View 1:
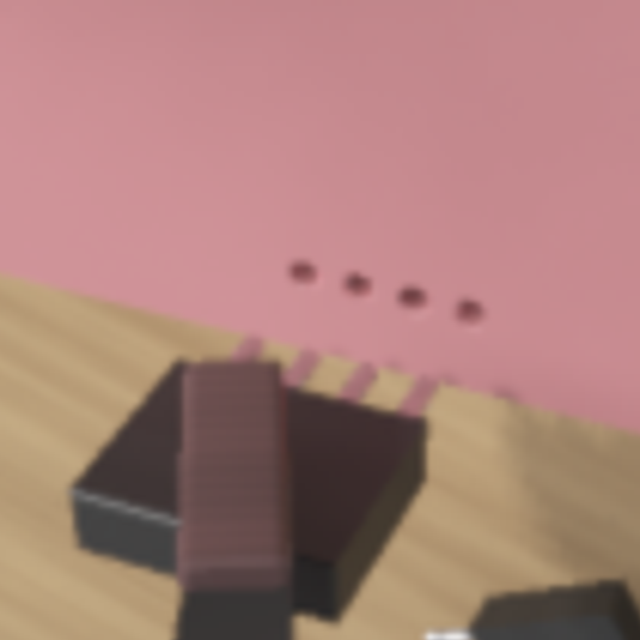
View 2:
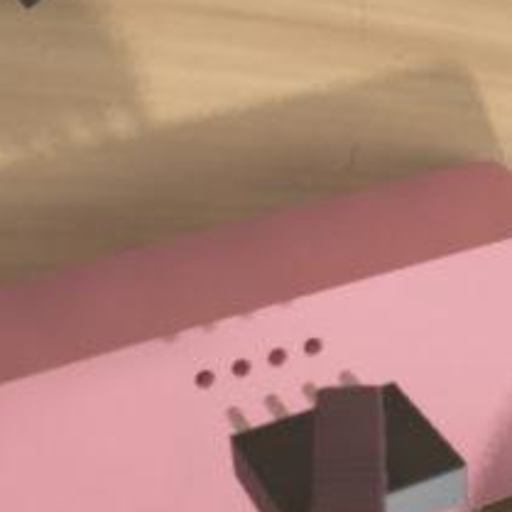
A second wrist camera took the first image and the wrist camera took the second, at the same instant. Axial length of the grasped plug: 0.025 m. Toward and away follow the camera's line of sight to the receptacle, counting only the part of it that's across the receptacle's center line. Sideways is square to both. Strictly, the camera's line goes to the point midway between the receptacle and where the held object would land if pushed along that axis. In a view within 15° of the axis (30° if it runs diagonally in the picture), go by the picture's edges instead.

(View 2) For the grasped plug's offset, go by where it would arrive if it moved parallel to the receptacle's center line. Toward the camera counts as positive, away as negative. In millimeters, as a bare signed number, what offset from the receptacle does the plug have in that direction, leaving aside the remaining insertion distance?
0.8
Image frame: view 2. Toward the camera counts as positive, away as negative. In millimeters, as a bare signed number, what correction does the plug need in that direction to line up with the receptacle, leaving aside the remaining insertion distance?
-0.8
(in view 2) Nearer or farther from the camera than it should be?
nearer
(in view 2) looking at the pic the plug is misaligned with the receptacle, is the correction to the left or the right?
to the left
